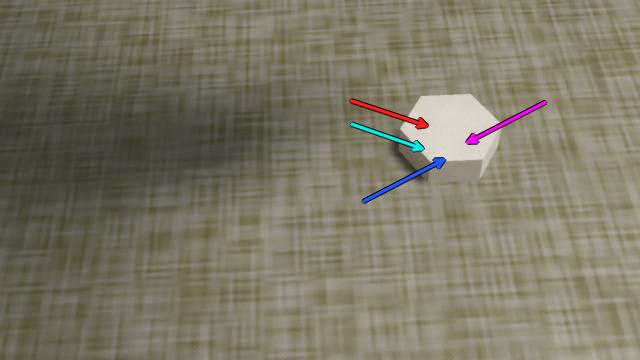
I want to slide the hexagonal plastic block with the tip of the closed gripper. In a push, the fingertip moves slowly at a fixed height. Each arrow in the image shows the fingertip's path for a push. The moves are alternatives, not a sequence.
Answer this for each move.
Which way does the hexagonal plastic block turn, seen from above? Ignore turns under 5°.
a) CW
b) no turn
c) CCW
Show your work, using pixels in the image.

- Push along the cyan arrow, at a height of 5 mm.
Center of mass: [449, 137]
Path: [351, 124] to [422, 148]
Looking along the push, its line passes 9 mm right of the center of mass.
Pushing on the right turns it counterclockwise.
Answer: c

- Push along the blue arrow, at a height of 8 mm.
Center of mass: [449, 137]
Path: [363, 201] to [443, 159]
Looking along the push, its line passes 9 mm right of the center of mass.
Pushing on the right turns it counterclockwise.
Answer: c
